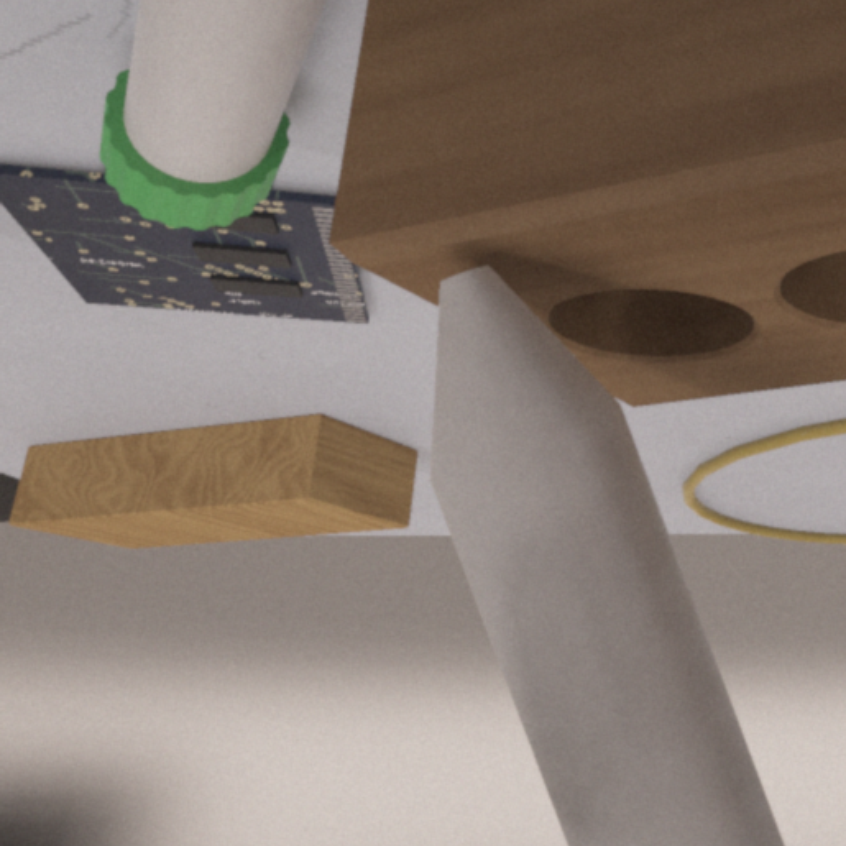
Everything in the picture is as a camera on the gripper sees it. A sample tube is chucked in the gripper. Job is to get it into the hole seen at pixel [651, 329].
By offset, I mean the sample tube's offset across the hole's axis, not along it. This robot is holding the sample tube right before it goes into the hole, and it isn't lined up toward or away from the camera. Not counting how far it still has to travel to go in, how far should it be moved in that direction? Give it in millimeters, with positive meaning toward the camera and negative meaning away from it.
-17 mm

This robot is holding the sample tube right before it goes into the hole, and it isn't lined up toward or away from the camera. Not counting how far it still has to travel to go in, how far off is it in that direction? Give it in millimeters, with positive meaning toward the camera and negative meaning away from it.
+17 mm

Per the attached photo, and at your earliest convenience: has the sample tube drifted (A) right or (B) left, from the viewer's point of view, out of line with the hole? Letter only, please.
B

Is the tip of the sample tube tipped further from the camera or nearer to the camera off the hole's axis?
Nearer

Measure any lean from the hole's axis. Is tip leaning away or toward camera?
toward

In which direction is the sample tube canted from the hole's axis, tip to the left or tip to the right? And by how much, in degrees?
24 deg left
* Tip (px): (464, 273)
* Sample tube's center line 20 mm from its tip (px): (552, 508)
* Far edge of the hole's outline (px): (643, 360)
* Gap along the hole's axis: 2 mm
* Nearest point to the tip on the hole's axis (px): (650, 351)
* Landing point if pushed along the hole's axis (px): (467, 247)
